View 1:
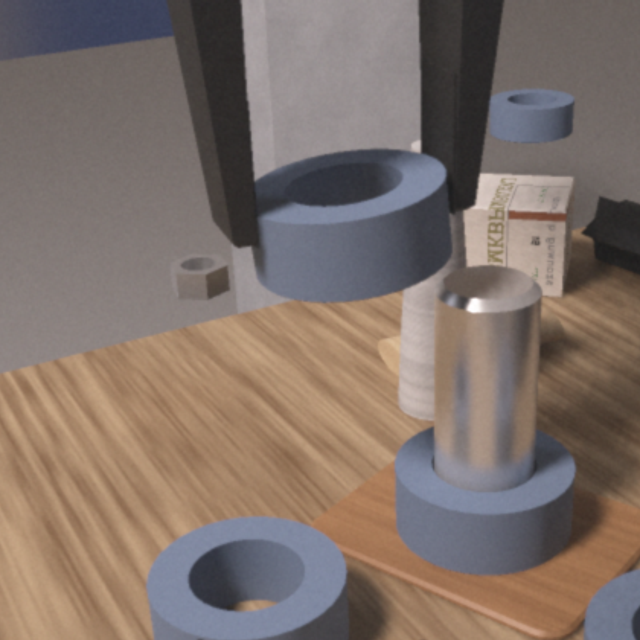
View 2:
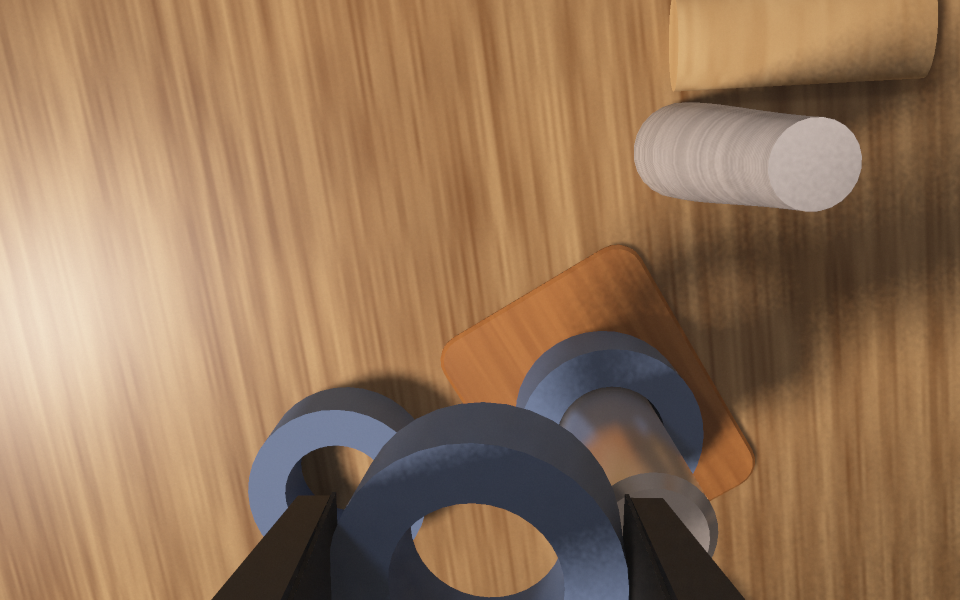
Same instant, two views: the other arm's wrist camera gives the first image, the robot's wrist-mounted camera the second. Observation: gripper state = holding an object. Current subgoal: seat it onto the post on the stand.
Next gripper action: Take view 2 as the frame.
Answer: Swing the object's tail end 6° to the right, pivoting on its leading end. Shift the object 26 mm to the right and 13 mm away from the viewer. Then guide it straight on.
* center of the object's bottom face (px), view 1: (353,258)
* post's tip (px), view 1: (488,281)
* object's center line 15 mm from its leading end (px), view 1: (344,192)
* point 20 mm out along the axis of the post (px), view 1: (490,193)
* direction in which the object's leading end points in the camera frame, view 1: [0.14, 0.87, 0.48]
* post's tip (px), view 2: (653,541)
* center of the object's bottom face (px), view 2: (486,527)
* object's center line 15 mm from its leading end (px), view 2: (476,578)
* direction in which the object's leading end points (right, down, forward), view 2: [0.10, -0.21, 0.97]
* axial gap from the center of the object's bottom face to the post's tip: 8 mm
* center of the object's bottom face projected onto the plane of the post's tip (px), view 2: (486,504)
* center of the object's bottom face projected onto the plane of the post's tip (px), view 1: (354,293)

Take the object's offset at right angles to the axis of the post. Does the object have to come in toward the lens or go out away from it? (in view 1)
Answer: out
